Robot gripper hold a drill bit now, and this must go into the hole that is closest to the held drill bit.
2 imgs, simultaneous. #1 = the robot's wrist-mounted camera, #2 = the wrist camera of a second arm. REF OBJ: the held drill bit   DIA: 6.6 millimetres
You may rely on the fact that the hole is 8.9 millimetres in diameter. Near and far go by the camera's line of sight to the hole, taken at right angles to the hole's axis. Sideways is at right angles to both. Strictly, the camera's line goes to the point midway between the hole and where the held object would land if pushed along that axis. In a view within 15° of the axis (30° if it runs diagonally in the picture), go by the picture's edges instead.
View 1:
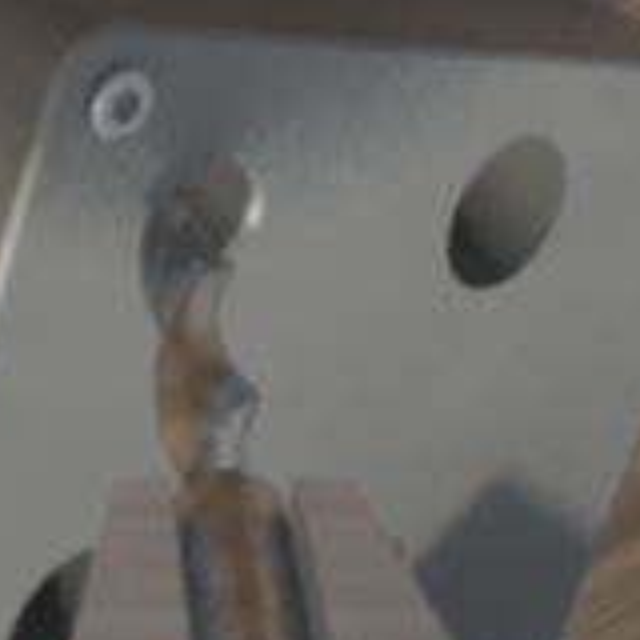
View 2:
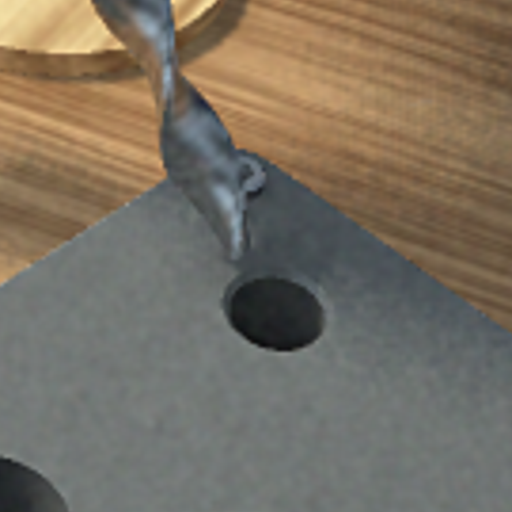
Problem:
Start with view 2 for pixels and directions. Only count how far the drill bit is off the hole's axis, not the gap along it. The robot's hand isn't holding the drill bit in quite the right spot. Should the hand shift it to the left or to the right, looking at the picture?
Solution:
It should shift it to the right.

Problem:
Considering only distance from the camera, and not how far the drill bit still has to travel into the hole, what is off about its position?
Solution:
It is too far from the camera

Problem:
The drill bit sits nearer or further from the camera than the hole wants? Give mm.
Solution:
Further, 3.9 mm.

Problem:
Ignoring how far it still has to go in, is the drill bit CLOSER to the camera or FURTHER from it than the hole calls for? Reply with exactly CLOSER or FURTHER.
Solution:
FURTHER

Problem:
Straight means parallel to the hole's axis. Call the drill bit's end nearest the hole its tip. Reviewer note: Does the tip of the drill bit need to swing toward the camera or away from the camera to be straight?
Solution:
The tip needs to swing 15.7° away from the camera.

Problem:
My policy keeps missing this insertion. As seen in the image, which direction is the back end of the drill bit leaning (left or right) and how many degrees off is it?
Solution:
Left, 31.2 degrees
